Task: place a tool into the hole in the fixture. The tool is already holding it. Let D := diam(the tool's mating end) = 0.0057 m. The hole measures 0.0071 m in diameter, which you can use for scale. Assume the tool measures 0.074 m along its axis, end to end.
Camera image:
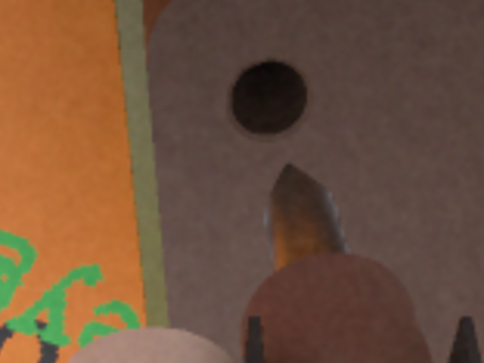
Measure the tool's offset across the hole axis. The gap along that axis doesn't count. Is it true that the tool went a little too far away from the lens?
No
